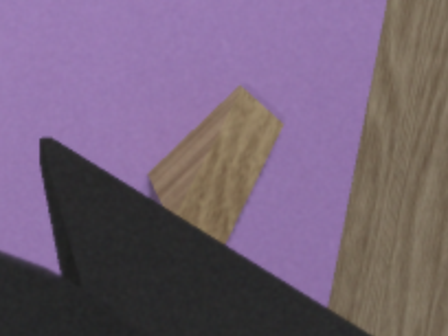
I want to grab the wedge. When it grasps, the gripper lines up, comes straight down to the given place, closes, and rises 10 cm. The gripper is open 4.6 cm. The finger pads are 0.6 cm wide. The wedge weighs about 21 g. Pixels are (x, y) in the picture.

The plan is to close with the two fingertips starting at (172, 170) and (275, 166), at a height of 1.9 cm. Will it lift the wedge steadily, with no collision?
No.
